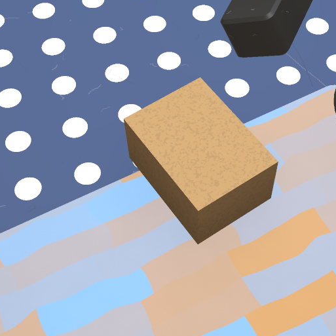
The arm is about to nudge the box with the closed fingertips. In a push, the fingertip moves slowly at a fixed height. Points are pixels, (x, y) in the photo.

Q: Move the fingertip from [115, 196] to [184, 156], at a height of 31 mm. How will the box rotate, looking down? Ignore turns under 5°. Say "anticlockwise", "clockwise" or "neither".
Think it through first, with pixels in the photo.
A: In the photo, it goes mostly right.
The center of mass is at [199, 159]. Projected to the push's height, it's at [199, 147].
The push's line passes through the center of mass.
Pushing right, through the center of mass, slides it with almost no turn.
Answer: neither
